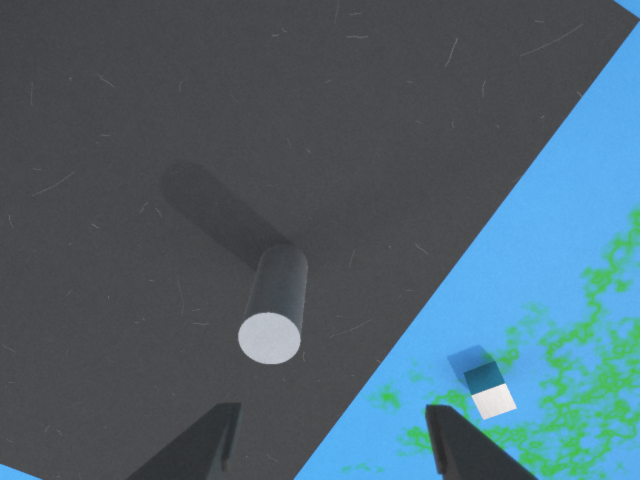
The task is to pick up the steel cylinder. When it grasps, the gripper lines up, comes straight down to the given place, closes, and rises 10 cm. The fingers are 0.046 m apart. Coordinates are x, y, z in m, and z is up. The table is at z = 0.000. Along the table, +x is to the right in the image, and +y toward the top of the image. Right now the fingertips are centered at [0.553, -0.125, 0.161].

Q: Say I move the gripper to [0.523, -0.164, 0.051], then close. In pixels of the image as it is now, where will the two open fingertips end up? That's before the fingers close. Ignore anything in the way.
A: [221, 307] and [316, 307]

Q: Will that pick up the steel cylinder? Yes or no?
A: Yes
